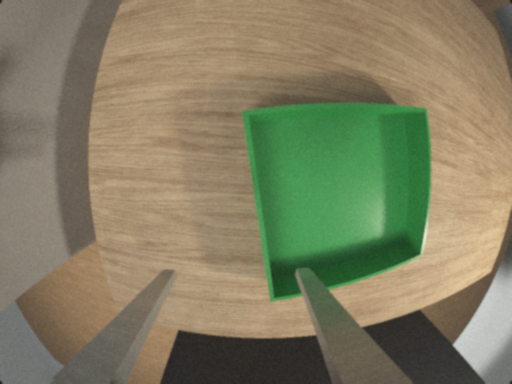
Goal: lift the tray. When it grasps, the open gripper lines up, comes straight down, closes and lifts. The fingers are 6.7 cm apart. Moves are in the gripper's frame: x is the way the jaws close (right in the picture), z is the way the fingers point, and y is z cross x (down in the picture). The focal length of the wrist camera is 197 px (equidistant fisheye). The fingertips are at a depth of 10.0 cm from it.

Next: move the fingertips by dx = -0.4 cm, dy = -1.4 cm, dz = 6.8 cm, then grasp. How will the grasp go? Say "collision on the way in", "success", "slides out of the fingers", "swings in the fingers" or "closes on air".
success
